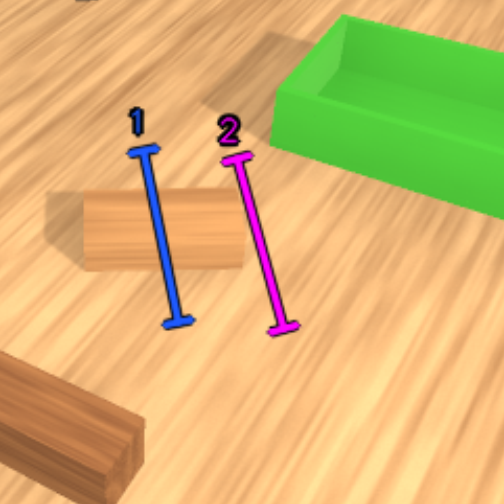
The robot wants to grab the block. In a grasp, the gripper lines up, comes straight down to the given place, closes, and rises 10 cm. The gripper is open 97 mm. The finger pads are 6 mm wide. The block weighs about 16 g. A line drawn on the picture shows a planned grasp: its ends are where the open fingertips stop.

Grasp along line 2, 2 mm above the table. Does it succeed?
No
